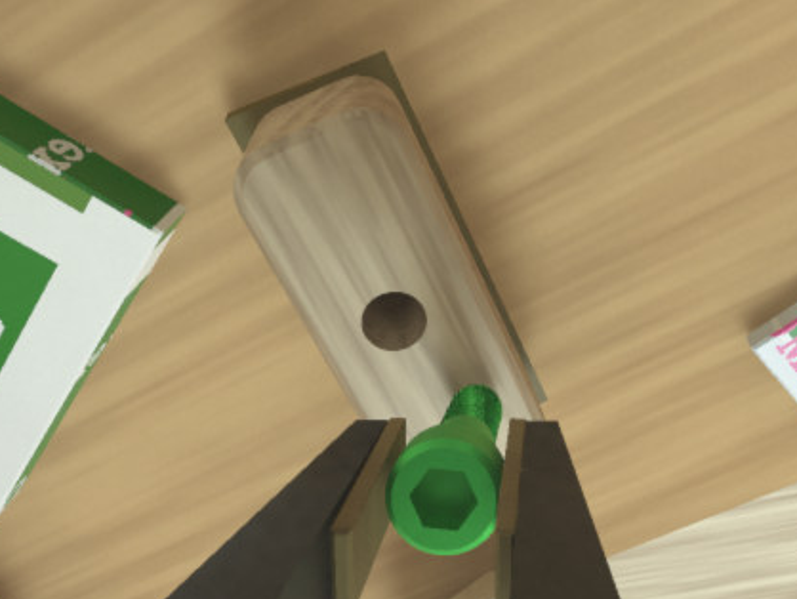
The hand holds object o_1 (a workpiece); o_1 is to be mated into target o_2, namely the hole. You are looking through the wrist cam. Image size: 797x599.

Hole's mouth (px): (394, 321)
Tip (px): (476, 409)
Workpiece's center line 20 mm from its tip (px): (463, 445)
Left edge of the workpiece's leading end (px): (451, 413)
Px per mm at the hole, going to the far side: 6.4
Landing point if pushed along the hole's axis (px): (475, 404)
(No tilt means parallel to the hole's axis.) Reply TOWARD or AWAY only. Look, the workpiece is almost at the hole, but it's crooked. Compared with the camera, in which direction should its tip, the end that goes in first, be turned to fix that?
TOWARD
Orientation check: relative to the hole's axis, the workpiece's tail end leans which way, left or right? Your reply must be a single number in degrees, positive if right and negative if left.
-9
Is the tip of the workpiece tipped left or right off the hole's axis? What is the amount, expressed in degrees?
9° right
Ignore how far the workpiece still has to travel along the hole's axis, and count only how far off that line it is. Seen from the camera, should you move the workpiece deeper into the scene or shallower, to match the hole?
Shallower
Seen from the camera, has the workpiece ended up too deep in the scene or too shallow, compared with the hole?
Too deep
